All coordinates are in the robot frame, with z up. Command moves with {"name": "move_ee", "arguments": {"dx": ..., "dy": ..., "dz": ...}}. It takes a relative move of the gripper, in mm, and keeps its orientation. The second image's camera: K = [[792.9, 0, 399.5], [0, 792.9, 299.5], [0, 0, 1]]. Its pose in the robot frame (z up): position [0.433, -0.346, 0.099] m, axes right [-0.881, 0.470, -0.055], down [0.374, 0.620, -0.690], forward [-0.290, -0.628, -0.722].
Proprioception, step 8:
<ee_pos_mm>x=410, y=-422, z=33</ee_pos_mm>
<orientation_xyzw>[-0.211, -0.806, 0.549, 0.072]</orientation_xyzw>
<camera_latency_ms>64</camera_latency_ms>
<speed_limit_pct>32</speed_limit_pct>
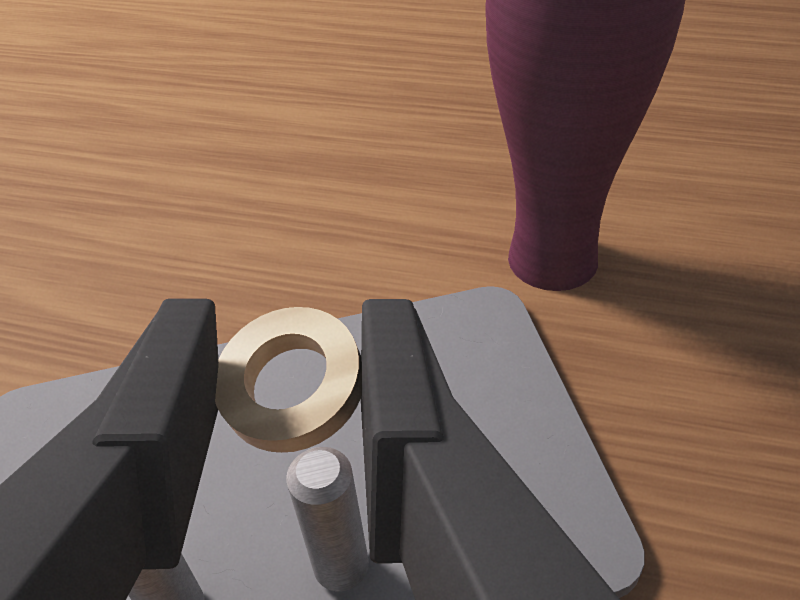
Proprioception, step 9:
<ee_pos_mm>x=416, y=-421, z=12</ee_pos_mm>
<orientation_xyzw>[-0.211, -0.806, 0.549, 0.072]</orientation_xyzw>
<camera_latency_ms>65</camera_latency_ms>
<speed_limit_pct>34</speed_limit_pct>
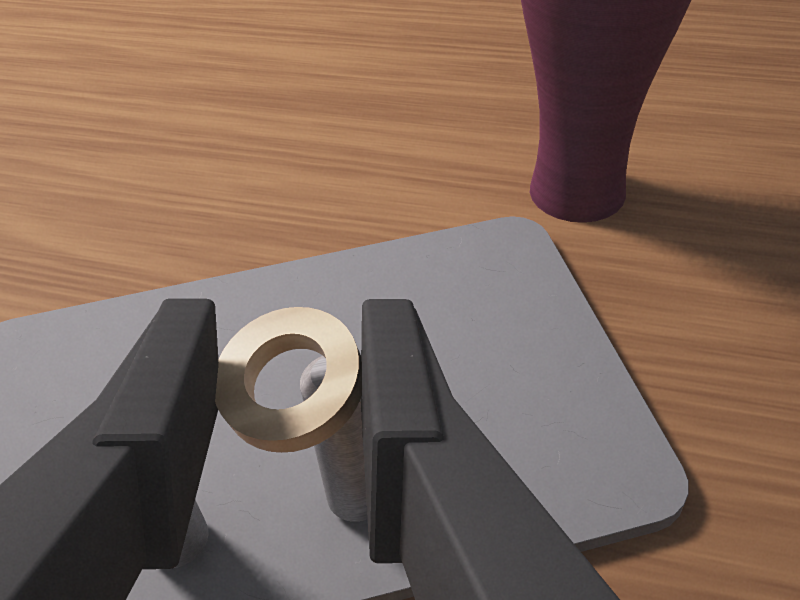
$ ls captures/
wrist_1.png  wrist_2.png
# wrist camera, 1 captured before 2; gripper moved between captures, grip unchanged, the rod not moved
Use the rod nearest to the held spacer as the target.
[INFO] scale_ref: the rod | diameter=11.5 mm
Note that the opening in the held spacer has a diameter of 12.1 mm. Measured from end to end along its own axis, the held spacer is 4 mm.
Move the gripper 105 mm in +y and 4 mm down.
{"name": "move_ee", "arguments": {"dx": 0, "dy": 105, "dz": -4}}
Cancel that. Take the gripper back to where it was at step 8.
{"name": "move_ee", "arguments": {"dx": -6, "dy": -1, "dz": 21}}
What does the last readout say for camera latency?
65 ms
